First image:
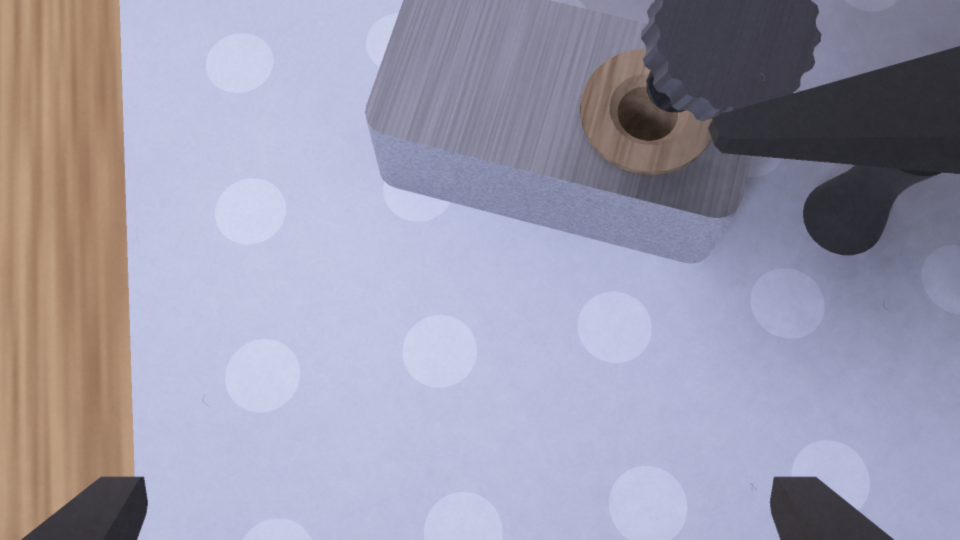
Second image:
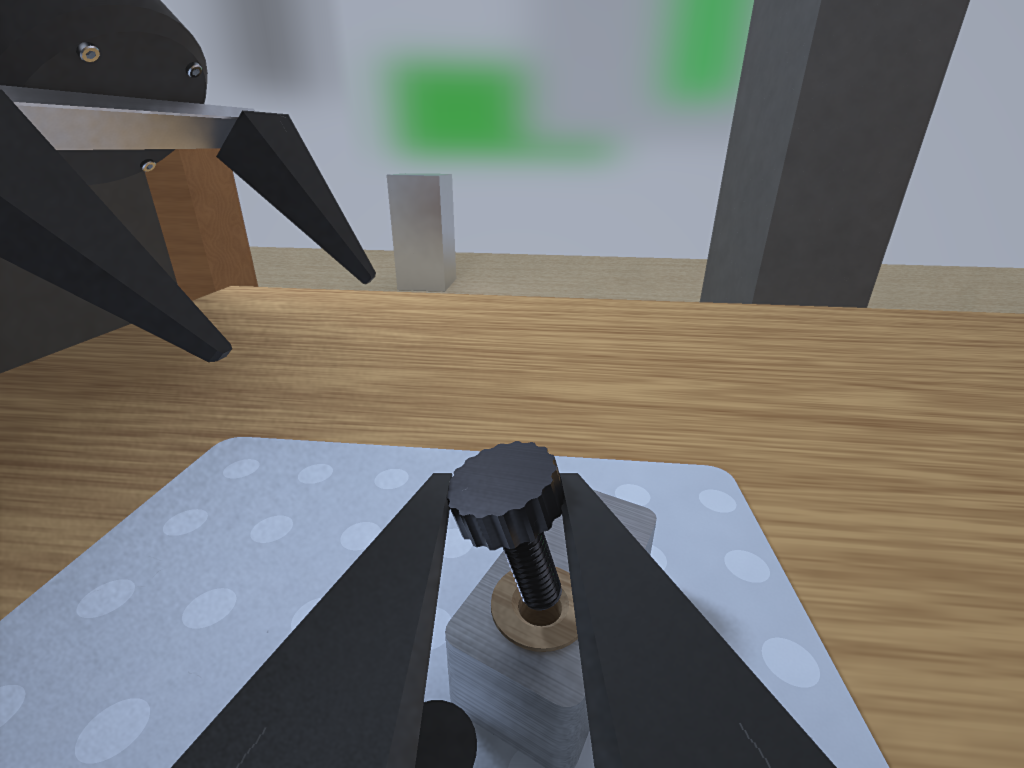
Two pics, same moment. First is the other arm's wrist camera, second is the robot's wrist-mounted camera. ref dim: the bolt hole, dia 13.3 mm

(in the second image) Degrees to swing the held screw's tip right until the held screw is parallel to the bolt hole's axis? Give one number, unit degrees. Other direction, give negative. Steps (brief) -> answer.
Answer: Tip at [542, 593]
30 mm back along its center line: [514, 515]
If it were straight, that would be at [546, 510]
The difference has a component of 32.1 px left
At about 3.85 px/mm, that's 32.1 / 3.85 = 8.3 mm
Its top leans asin(8.3 / 30) = 16° that way, so its tip points right
=> -16
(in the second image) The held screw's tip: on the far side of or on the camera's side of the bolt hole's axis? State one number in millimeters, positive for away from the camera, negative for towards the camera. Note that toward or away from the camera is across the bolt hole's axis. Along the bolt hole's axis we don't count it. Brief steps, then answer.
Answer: The second image: tip at [542, 593], bolt hole at [540, 601]
The first image: tip at [673, 85], bolt hole at [649, 109]
Let g be the gap along the axis, d the offset away from the second image's camera, and s the offset to the right in the second image
s ≈ 0.5 mm
In the second image it looks 2.3 mm out along the axis: 0.64 g + 0.77 d = 2.3
In the first image it looks 6.0 mm out along the axis: 0.48 g - 0.39 d + 0.79 s = 6.0
Solving: g = 8.4 mm, d = -4.0 mm
=> -4.0
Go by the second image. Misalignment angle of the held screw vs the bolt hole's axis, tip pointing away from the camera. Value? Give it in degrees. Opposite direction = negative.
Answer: 2
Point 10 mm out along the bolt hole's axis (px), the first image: [656, 86]
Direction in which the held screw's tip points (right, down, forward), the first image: [-0.07, 0.05, 1.00]
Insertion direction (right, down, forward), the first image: [0.01, 0.32, 0.95]
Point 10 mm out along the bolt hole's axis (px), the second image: [541, 577]
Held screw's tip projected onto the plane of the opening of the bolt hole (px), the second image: [541, 613]
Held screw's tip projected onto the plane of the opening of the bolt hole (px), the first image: [666, 104]
